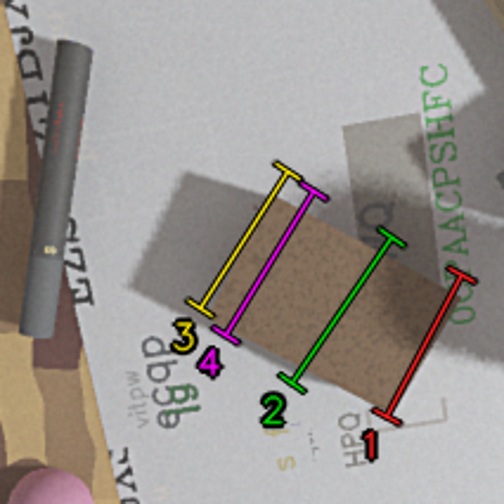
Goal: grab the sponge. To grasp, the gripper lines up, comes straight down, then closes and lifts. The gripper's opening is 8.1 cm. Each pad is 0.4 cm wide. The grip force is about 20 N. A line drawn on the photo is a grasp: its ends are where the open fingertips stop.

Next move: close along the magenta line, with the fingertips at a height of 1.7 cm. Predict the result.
It's held firmly, and lifts cleanly.
